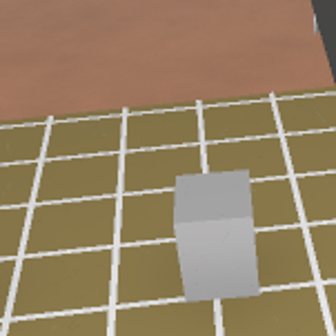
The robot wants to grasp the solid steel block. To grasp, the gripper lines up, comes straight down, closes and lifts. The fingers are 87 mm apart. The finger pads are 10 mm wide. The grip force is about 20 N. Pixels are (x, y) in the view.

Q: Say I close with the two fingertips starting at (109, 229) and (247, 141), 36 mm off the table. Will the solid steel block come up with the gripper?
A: No
